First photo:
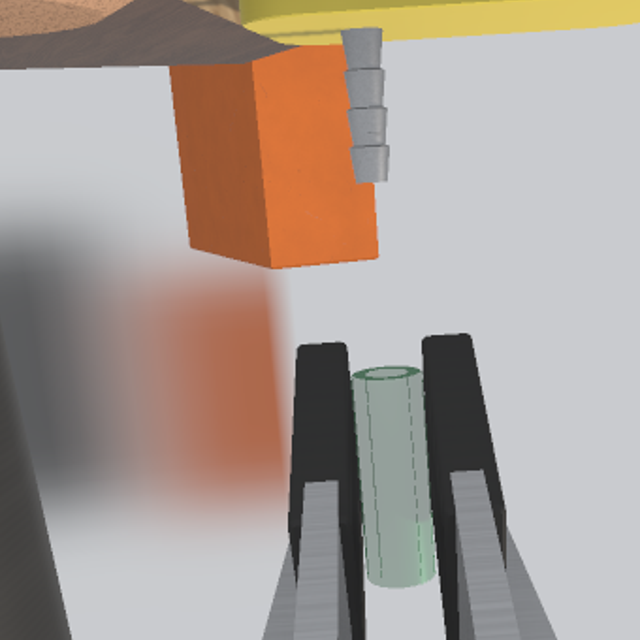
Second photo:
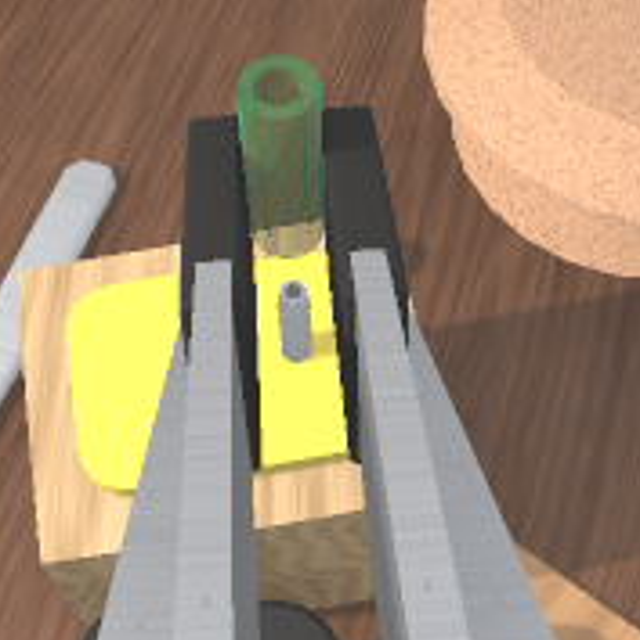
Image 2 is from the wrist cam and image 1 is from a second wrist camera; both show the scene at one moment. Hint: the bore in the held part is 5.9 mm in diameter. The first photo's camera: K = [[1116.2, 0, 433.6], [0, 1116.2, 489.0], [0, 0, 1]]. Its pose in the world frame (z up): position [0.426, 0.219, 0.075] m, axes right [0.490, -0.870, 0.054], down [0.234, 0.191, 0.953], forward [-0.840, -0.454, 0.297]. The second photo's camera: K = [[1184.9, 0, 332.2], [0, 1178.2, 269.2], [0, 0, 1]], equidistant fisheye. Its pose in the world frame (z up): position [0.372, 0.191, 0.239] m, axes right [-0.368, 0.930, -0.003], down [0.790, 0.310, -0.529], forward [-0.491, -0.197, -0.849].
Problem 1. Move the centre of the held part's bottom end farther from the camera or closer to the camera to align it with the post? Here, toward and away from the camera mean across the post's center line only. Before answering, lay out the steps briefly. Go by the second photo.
The second photo: leading end at (288, 229), post at (293, 291)
The first photo: leading end at (386, 372), post at (371, 182)
Let g be the gap along the axis, d the offset away from the second photo's camera, and s the offset to the right in the second photo
s ≈ -0.2 mm
In the second photo it looks 8.6 mm out along the axis: 0.51 g + 0.86 d = 8.6
In the first photo it looks 25.3 mm out along the axis: 1.0 g - 0.03 d = 25.3
Solving: g = 25.2 mm, d = -4.9 mm
Answer: farther
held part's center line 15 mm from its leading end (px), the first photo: (394, 477)
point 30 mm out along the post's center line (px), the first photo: (386, 399)
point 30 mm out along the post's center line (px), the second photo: (286, 178)
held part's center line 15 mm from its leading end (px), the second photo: (283, 163)
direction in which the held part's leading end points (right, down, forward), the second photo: [0.01, 0.53, 0.85]
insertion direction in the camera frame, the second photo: [0.00, 0.53, 0.85]
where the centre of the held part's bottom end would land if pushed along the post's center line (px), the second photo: (294, 319)
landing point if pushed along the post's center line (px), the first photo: (373, 183)
